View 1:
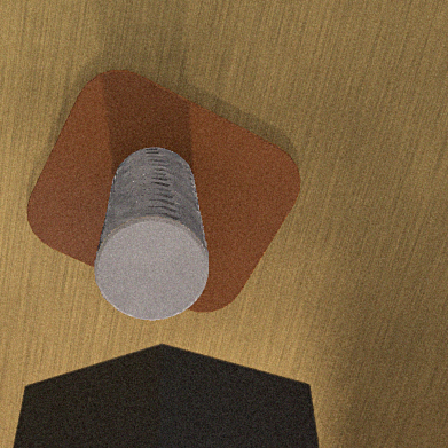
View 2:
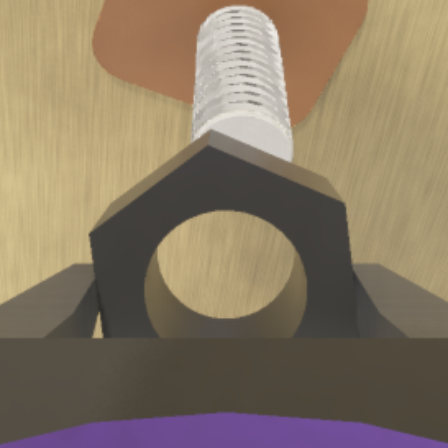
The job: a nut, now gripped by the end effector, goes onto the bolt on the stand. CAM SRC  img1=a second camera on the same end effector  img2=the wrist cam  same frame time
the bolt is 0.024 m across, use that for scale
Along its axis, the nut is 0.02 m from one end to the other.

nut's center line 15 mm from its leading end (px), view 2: [225, 279]
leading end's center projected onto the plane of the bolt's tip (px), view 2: [226, 134]
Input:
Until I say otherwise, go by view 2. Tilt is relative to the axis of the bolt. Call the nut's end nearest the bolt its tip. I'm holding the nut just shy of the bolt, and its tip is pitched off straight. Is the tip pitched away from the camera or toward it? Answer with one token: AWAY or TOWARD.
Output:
AWAY
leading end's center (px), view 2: [225, 251]
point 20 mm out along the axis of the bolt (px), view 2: [243, 216]
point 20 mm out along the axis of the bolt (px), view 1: [150, 324]
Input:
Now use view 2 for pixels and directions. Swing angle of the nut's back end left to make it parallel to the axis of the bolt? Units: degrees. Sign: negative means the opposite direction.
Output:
0
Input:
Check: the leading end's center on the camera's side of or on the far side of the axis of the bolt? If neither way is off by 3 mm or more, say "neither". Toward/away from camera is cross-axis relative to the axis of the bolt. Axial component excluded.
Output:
camera's side
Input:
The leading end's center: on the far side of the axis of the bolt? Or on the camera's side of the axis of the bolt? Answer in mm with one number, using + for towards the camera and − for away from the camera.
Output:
6
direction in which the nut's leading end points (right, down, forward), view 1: [0.01, -0.71, 0.70]
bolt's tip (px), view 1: [151, 271]
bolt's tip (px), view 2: [241, 155]
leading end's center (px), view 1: [170, 417]
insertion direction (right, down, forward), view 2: [0.00, -0.53, 0.85]
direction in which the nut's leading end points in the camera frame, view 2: [0.00, -0.06, 1.00]
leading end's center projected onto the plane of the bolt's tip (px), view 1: [167, 298]
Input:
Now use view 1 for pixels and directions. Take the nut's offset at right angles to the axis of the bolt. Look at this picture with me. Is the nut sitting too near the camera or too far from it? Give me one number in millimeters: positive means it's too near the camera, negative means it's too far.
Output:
-6 mm
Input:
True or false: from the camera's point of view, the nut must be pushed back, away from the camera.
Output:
False
